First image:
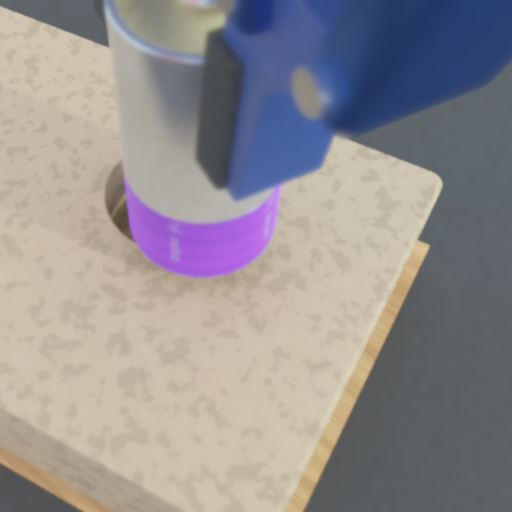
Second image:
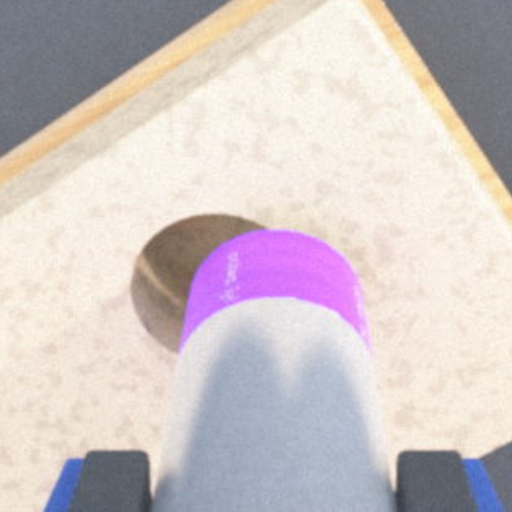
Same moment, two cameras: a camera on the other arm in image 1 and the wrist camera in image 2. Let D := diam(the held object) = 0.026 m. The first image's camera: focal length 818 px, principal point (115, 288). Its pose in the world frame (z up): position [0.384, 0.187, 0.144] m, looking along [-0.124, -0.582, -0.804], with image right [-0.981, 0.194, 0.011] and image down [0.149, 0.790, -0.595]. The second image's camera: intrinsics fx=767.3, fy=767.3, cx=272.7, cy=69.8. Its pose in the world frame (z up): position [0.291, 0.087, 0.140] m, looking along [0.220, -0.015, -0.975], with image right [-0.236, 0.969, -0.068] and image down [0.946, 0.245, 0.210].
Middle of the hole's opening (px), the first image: (175, 193)
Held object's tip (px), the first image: (201, 216)
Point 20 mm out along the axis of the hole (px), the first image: (177, 120)
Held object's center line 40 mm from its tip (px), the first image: (205, 46)
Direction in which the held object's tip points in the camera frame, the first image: [0.08, 0.51, 0.86]
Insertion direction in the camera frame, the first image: [0.05, 0.51, 0.86]
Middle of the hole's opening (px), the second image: (216, 290)
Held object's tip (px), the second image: (276, 303)
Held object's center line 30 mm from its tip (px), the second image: (274, 466)
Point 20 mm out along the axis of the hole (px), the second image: (205, 378)
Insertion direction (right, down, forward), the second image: [0.00, -0.30, 0.95]
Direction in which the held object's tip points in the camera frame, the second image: [0.01, -0.33, 0.94]
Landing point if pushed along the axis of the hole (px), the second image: (276, 288)
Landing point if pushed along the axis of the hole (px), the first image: (200, 228)
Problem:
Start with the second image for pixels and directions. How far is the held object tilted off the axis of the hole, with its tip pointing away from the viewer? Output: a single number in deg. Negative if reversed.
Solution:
-2
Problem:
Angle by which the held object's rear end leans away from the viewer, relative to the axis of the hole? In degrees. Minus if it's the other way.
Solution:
+2
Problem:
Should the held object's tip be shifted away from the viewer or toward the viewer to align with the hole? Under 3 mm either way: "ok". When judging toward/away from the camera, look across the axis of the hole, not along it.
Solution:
ok
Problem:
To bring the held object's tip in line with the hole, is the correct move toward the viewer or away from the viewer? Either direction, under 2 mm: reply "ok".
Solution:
ok
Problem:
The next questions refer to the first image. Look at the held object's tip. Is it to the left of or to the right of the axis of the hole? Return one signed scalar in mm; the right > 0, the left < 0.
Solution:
+5
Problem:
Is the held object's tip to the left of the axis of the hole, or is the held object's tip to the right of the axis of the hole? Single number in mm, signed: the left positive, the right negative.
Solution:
-5
